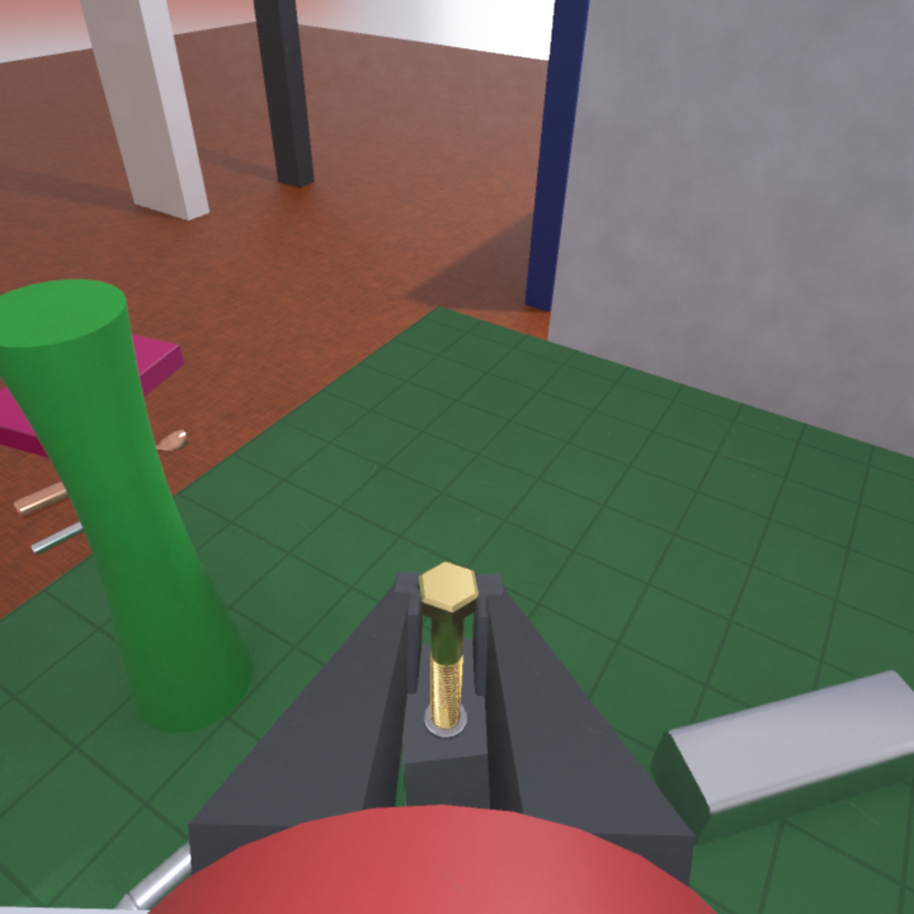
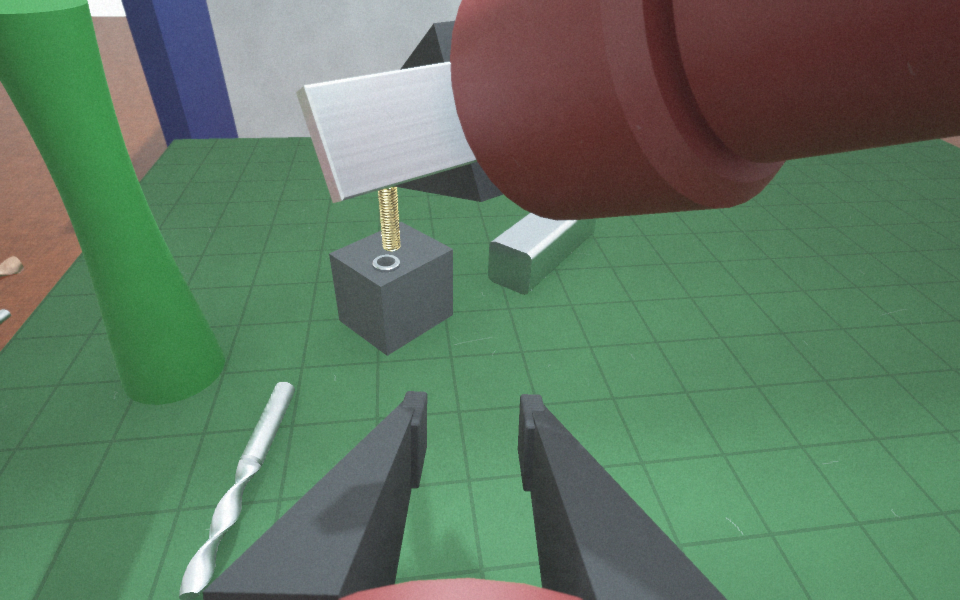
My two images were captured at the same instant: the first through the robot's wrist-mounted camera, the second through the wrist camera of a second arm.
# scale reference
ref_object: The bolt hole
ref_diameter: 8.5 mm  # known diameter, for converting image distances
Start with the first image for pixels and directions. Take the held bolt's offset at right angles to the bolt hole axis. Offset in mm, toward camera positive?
6.5 mm
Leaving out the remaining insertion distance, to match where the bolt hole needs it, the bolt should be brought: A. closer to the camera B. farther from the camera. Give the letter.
B
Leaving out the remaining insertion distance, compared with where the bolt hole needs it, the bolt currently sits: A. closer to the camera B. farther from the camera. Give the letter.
A
